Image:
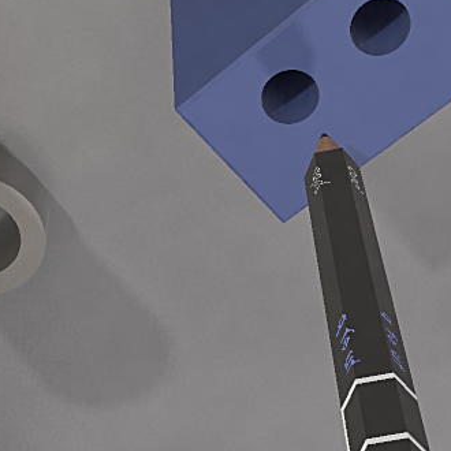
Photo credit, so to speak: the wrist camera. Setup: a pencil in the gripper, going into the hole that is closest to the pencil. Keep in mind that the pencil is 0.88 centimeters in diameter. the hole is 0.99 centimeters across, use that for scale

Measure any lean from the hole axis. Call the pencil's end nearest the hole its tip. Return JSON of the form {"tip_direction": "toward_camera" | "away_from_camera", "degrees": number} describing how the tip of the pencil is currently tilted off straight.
{"tip_direction": "away_from_camera", "degrees": 7}

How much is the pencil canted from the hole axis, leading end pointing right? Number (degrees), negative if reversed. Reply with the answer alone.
0

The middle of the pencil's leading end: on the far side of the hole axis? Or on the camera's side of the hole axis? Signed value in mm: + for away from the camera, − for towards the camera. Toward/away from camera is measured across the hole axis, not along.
4.0

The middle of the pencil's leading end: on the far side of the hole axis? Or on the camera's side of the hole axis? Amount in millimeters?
4.0 mm to the far side
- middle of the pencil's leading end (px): (324, 135)
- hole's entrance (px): (290, 97)
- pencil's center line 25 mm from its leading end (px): (337, 201)
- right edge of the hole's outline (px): (318, 90)
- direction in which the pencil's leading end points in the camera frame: [0.00, -0.62, 0.79]
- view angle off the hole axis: 28°
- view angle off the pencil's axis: 23°
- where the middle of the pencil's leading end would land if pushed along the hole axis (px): (319, 112)
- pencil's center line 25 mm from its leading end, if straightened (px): (341, 217)
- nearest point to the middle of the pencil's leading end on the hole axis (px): (294, 120)
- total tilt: 7°
